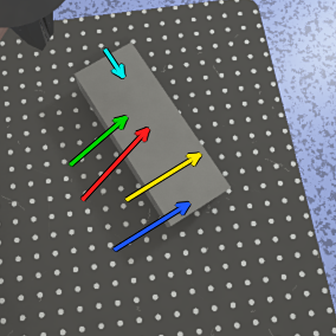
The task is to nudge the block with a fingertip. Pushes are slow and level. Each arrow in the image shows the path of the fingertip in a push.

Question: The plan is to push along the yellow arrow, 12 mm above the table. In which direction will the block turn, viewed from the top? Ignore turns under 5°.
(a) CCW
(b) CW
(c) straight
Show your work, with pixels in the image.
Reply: The push goes from [127, 199] to [199, 155].
In the image, it goes mostly right.
The center of mass is at [149, 134].
The push's line passes below the center of mass.
Pushing right, below the center of mass, turns it counterclockwise.
Answer: a
